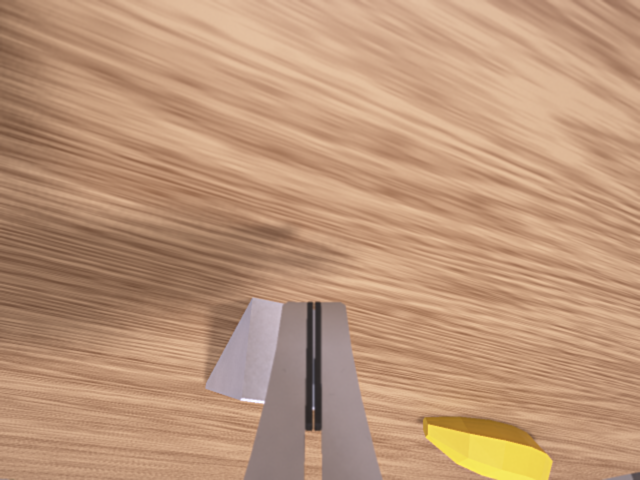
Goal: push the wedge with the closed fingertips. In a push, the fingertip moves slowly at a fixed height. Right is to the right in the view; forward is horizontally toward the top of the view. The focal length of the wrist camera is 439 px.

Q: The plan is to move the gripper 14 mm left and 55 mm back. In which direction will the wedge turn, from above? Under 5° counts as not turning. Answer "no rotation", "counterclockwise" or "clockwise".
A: no rotation

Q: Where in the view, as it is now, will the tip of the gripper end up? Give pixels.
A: [275, 385]

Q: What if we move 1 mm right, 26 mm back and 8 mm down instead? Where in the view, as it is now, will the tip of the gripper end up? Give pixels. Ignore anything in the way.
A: [317, 327]
